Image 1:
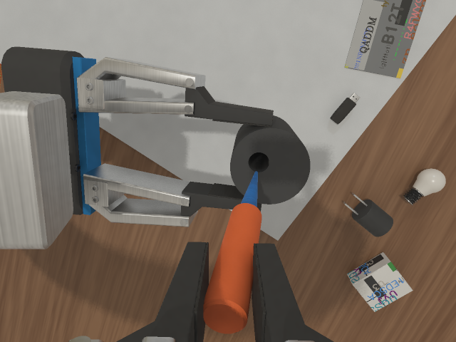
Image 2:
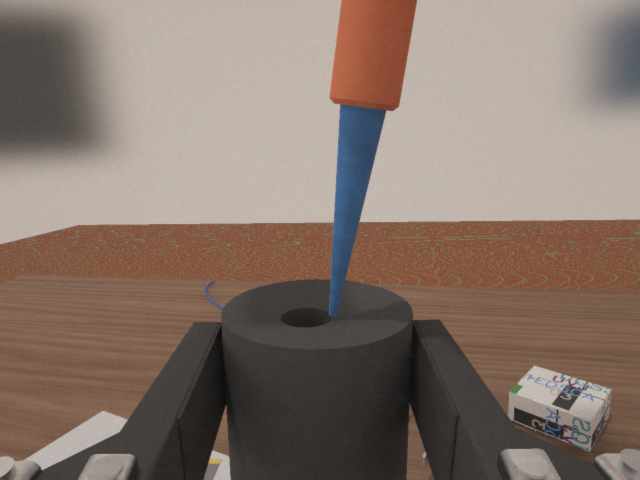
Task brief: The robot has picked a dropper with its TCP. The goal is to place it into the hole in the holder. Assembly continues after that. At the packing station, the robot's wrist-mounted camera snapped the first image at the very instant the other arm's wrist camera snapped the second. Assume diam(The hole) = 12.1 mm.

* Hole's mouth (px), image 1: [258, 162]
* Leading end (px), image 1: [256, 172]
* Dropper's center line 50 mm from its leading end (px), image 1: [245, 220]
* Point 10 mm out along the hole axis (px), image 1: [259, 167]
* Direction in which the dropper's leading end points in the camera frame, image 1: [0.18, -0.41, 0.89]
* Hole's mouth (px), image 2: [306, 317]
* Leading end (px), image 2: [332, 314]
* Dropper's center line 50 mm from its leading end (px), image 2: [366, 87]
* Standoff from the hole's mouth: 0.9 mm
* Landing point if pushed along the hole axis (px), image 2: [332, 318]
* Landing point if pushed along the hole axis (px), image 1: [256, 172]

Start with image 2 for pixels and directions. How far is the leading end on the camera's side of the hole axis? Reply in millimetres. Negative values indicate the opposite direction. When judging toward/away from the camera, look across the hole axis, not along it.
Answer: 0.7

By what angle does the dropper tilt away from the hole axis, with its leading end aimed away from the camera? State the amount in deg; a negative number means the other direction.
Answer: 6

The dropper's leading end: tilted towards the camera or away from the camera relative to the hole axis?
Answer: Away
